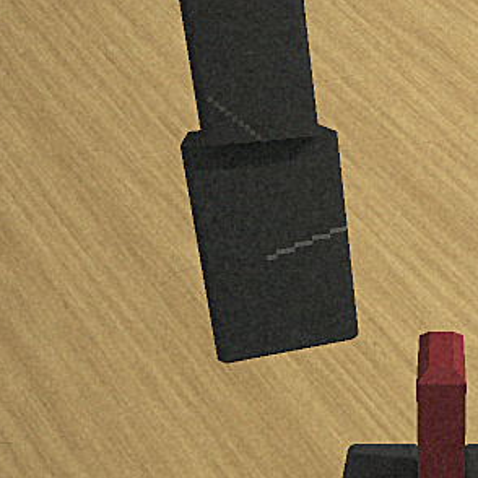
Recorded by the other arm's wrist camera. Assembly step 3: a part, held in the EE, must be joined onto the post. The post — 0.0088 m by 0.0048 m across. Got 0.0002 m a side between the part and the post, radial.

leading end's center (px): (282, 319)
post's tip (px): (441, 348)
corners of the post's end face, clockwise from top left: (430, 331), (452, 331), (453, 366), (428, 366)
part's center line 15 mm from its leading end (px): (258, 147)
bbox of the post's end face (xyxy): [428, 331, 453, 366]
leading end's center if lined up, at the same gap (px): (441, 288)
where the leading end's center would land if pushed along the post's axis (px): (290, 383)
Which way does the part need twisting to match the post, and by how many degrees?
Clockwise, 19°
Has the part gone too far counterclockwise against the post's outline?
Yes
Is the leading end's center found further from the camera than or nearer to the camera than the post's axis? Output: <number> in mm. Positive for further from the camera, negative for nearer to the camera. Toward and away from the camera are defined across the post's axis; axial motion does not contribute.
-4.0
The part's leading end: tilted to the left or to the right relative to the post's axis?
right
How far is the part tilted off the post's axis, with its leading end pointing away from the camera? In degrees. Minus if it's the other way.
-9
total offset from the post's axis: 15.1 mm
